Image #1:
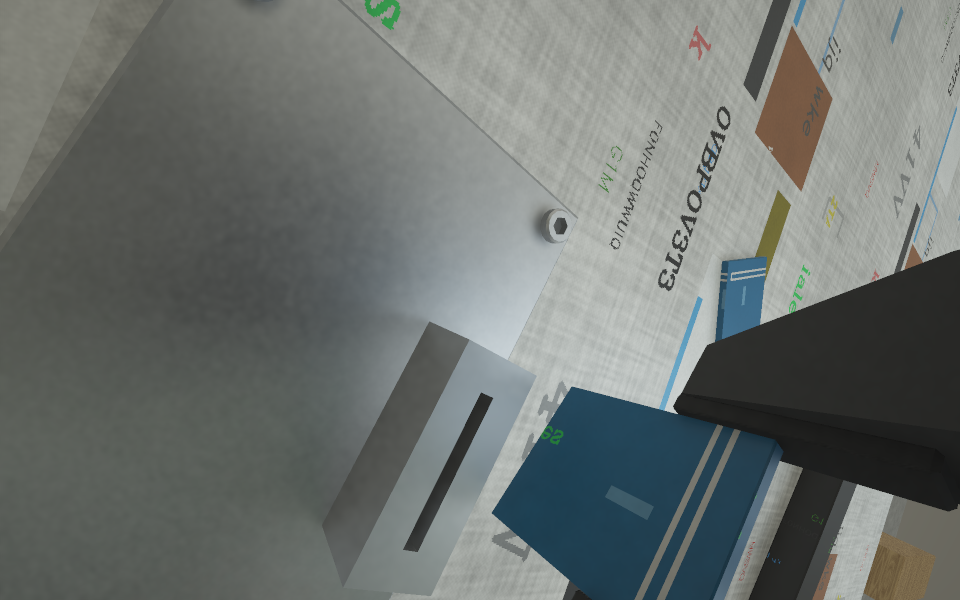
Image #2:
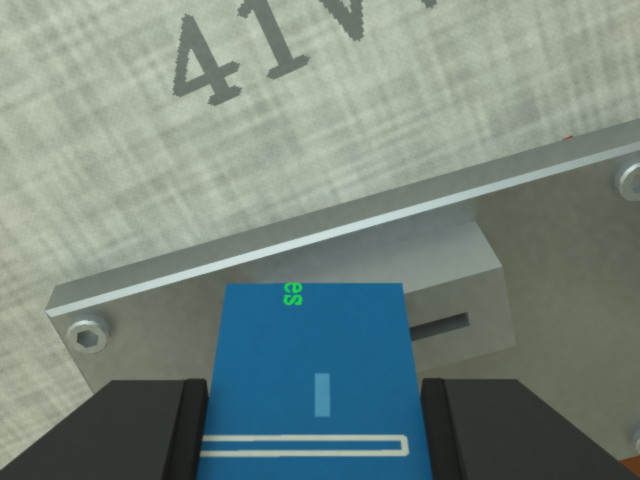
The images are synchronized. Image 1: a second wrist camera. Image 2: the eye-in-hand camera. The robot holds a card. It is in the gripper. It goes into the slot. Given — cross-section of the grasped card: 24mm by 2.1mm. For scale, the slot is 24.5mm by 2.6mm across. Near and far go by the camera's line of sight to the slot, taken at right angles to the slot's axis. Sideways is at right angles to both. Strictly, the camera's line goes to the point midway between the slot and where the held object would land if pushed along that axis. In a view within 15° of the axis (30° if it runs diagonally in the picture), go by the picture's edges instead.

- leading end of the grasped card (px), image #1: (537, 449)
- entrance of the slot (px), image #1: (449, 471)
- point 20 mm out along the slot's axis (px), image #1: (535, 563)
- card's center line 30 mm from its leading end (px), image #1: (718, 541)
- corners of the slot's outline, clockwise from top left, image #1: (481, 392), (493, 398), (417, 552), (402, 549)
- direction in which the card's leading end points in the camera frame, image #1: [-0.49, 0.00, 0.87]
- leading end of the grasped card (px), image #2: (314, 288)
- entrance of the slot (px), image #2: (388, 340)
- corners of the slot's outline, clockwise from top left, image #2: (306, 356), (467, 311), (470, 325), (311, 369)
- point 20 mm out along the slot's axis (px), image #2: (416, 439)
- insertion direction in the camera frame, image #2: [-0.09, -0.49, 0.87]
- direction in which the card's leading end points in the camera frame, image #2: [-0.01, -0.60, 0.80]
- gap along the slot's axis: 1.2 mm
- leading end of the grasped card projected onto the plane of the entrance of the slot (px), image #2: (313, 283)
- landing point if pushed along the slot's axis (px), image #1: (532, 445)
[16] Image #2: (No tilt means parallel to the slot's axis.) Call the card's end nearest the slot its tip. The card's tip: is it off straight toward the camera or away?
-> Toward, by 6°.
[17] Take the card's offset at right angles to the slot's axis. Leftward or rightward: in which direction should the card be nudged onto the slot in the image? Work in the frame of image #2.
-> Rightward
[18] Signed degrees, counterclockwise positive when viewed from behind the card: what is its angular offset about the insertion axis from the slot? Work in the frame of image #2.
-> -15
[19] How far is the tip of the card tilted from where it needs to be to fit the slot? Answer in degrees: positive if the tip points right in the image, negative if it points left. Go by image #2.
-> +6°
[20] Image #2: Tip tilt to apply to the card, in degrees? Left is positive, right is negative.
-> +6°
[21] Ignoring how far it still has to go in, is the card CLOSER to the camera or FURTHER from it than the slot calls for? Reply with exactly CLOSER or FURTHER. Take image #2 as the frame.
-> CLOSER
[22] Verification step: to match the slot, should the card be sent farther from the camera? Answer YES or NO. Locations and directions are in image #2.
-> YES
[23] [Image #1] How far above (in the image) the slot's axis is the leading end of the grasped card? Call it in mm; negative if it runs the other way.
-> +11.0
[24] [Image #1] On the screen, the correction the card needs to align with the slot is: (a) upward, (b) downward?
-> (b) downward
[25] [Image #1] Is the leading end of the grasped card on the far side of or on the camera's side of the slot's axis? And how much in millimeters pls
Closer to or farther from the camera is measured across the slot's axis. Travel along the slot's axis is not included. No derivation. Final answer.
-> far side, 10.8 mm
